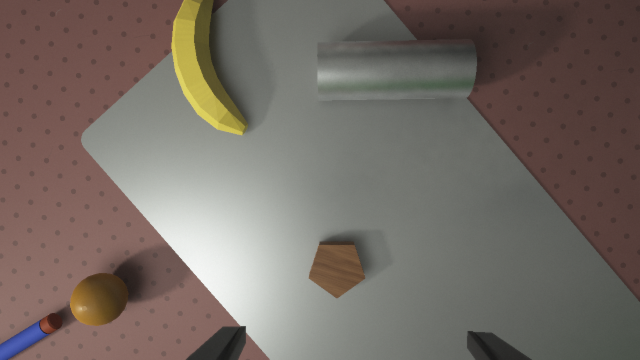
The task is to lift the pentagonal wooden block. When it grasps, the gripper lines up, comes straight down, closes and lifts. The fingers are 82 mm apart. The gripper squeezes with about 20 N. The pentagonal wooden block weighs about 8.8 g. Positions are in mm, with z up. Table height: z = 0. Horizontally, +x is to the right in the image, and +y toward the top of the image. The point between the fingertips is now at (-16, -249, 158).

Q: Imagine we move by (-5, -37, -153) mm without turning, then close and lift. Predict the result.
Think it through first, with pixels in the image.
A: Open fingertips: (283, 293) and (391, 295)
Their height above the table: 6 mm
Way in: clear.
The fingers overlap it by 7 mm from their tips.
They only catch its edge, so the first finger pushes it aside.
Answer: A finger catches its edge, and pushes it aside.

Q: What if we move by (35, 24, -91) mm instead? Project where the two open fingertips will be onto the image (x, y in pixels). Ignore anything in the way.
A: (337, 228) and (476, 230)
